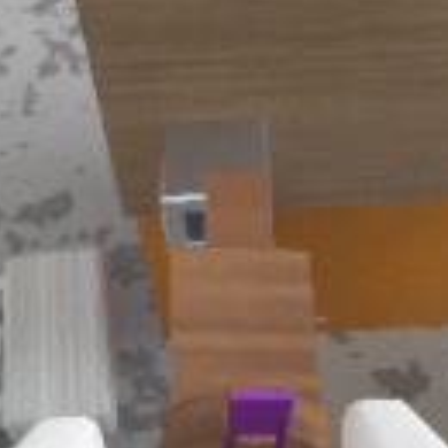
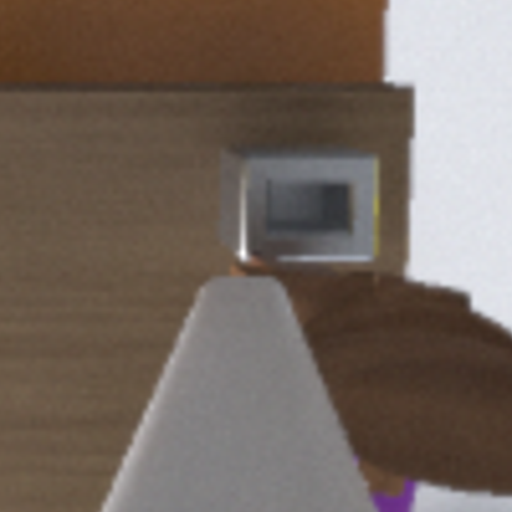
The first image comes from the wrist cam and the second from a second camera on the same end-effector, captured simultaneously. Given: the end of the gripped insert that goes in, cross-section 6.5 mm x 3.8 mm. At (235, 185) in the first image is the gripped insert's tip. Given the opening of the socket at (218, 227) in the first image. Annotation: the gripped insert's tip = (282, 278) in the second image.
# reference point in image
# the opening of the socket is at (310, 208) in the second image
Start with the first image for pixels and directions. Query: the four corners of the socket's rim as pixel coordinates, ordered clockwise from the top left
(183, 214), (249, 210), (251, 239), (187, 243)
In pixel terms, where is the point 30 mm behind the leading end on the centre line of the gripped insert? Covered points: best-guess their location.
(245, 426)
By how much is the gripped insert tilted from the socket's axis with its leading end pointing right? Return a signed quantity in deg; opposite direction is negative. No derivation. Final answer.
0
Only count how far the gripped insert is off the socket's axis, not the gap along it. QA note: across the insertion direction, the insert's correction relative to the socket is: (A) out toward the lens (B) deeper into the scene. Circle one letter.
B
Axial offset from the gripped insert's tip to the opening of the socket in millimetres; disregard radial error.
0.1 mm
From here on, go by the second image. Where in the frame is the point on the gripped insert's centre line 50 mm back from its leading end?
(472, 423)
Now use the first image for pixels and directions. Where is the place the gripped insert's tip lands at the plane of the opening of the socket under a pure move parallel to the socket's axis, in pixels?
(235, 184)
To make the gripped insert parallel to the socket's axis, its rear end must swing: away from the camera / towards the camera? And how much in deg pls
0°
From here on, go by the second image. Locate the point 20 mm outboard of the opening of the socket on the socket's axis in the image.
(372, 239)
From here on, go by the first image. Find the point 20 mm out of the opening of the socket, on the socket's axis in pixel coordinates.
(222, 375)
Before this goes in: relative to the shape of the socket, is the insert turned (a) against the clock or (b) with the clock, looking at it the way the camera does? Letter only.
b
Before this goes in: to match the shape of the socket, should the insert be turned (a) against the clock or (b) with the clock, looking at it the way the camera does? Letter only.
a
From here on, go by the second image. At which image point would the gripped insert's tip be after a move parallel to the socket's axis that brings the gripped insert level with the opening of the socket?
(281, 278)
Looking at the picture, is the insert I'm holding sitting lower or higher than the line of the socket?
lower
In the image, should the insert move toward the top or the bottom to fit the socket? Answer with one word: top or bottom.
top
